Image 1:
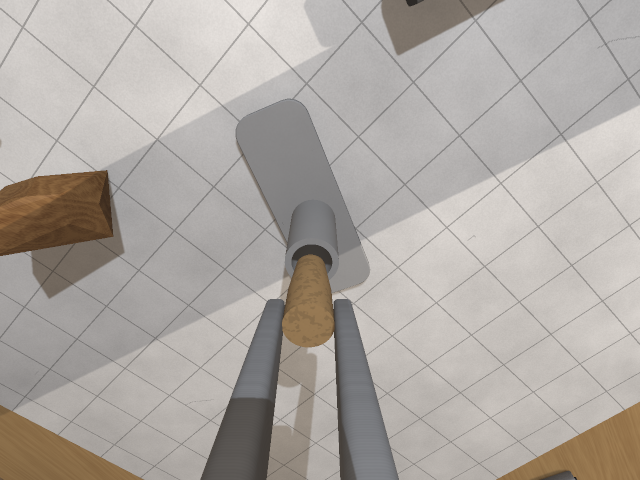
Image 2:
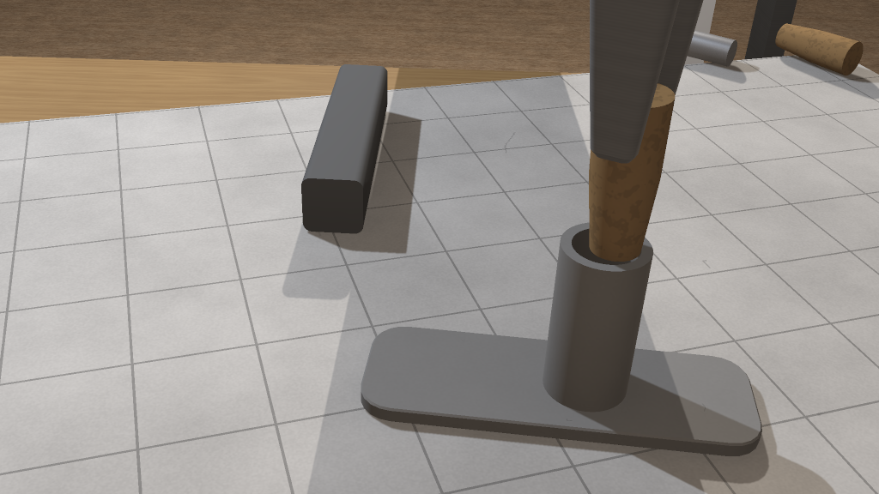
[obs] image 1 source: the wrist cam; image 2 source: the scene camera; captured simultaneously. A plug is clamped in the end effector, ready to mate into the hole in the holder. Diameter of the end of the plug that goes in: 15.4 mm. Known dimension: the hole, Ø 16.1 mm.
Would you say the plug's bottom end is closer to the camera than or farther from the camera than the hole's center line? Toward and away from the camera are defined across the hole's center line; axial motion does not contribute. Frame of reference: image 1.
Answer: Farther

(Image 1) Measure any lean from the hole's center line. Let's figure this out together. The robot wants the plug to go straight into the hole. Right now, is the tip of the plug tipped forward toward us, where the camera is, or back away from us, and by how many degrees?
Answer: Back away from us, 2 degrees.

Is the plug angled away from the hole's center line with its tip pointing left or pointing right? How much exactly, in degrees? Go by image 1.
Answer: 0°

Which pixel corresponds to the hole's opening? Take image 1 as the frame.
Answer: (311, 262)

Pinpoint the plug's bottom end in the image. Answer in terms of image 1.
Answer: (310, 267)

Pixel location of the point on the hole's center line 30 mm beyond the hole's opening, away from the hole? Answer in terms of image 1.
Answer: (310, 308)

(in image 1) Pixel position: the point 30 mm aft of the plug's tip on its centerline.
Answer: (308, 311)

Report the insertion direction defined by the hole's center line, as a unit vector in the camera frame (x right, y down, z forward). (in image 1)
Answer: [0.00, -0.44, 0.90]

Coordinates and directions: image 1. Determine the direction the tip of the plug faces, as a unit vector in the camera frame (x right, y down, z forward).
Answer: [0.00, -0.41, 0.91]

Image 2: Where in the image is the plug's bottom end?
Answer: (615, 248)

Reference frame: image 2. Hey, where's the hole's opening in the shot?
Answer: (606, 245)

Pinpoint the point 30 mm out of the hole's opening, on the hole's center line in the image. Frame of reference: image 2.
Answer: (625, 126)

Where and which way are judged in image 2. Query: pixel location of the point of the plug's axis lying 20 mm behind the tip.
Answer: (625, 169)

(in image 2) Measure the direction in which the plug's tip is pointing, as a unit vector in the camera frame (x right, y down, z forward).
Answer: [-0.01, 0.86, 0.52]

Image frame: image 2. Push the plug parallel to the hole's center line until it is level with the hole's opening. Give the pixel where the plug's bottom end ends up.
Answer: (614, 249)

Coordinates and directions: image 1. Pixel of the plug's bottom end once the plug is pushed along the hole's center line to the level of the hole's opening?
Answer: (310, 267)

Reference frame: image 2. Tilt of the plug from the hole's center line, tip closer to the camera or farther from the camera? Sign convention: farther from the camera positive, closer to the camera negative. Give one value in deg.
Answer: -1

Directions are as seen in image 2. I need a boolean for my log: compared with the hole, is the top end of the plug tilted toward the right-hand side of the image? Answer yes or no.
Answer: no

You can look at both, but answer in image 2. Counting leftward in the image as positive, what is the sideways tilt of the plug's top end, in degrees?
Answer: 2°
